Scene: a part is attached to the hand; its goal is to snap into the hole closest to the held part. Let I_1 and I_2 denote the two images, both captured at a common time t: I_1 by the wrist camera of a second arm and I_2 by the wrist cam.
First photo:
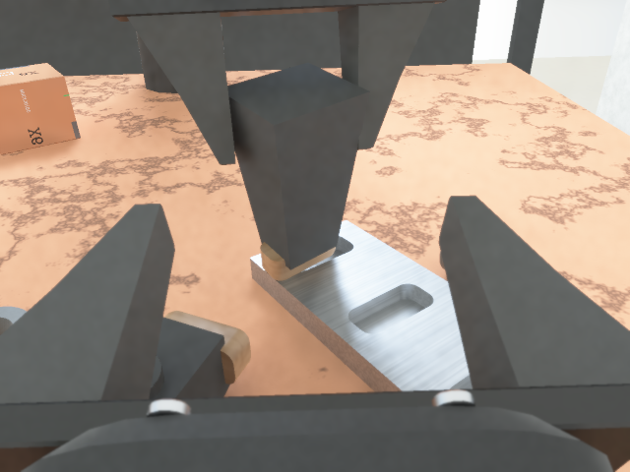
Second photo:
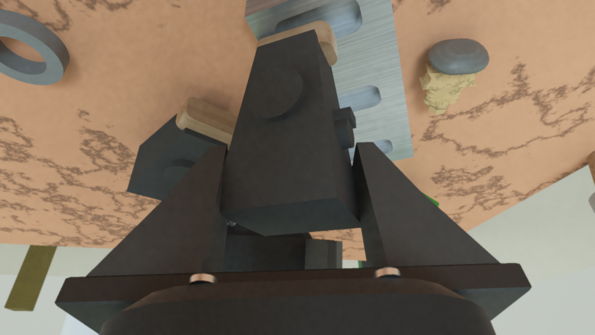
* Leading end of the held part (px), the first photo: (299, 259)
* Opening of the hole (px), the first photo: (316, 252)
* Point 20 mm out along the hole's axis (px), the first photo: (315, 209)
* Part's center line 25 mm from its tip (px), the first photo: (297, 207)
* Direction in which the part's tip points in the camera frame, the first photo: [0.01, 0.78, 0.63]
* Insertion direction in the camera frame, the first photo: [0.02, 0.86, 0.52]
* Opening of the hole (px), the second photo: (318, 27)
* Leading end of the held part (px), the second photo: (295, 41)
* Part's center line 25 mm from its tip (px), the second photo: (295, 96)
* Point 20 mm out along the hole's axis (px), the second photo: (321, 64)
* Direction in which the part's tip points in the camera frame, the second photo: [0.01, -0.91, 0.41]
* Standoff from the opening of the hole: 2 mm
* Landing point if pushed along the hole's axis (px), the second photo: (295, 38)
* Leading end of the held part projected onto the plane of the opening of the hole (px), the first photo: (299, 262)
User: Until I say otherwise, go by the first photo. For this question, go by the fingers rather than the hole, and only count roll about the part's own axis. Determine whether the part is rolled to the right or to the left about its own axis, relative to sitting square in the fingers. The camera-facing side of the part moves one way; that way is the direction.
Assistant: Right
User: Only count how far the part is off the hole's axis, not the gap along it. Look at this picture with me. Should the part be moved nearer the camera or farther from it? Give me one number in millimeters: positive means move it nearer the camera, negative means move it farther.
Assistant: -7 mm
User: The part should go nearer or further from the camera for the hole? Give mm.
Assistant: Further, 7 mm.
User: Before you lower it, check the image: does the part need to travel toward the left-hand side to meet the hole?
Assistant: No
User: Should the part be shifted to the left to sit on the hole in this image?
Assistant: No
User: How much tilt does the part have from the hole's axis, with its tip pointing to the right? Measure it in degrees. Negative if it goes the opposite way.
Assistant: 0
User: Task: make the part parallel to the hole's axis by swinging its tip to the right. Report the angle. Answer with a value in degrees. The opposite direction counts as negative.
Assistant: 0
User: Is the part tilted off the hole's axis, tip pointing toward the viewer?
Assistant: No
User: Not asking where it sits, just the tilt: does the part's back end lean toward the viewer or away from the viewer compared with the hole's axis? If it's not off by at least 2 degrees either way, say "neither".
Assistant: Toward
